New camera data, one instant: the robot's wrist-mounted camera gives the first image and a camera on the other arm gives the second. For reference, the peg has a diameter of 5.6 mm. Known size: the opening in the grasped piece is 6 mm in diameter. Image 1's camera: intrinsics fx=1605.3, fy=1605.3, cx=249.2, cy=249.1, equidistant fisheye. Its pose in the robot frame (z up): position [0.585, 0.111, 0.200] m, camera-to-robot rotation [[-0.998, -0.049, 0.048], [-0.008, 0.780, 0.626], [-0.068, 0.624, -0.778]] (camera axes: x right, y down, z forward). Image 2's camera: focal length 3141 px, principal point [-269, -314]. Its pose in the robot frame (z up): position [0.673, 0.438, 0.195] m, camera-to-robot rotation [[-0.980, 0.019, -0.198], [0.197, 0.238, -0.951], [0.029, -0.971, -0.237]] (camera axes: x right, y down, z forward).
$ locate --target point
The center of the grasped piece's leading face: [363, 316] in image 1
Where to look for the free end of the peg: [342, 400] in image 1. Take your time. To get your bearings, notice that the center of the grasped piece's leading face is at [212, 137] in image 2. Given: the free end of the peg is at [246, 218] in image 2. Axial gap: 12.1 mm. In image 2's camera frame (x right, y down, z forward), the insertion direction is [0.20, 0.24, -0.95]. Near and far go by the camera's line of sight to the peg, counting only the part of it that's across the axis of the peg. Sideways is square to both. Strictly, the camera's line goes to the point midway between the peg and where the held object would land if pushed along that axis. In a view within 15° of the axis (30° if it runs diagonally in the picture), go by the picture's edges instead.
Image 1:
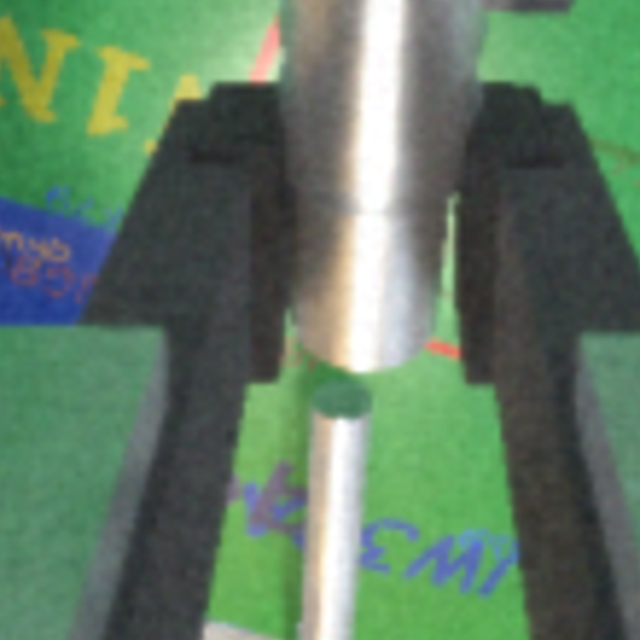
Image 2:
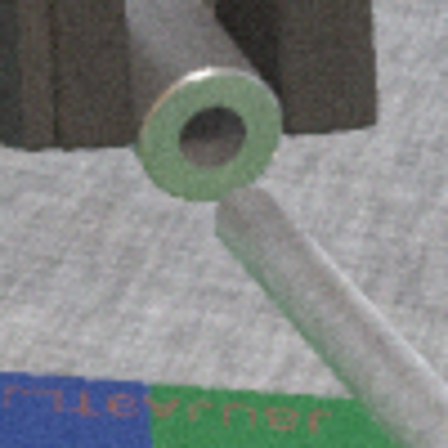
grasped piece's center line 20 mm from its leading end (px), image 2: [137, 34]
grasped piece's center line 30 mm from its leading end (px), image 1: [381, 38]
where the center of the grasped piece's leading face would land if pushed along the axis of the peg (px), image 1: [356, 417]
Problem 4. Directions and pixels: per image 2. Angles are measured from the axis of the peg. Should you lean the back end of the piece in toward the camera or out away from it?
away
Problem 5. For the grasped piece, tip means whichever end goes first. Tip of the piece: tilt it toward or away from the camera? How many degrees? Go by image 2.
Toward, 5°
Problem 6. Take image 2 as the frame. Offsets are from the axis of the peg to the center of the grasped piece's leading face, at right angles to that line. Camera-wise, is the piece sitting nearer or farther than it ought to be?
nearer
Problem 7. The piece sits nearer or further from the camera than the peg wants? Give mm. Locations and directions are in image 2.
Nearer, 1 mm.
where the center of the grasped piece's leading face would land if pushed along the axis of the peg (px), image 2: [263, 193]
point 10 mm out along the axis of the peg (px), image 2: [204, 170]
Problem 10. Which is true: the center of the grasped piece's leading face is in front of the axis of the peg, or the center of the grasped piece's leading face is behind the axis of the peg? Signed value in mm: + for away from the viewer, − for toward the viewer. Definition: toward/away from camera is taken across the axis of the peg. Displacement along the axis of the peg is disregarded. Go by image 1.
-2
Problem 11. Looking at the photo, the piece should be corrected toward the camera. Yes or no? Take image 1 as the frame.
No
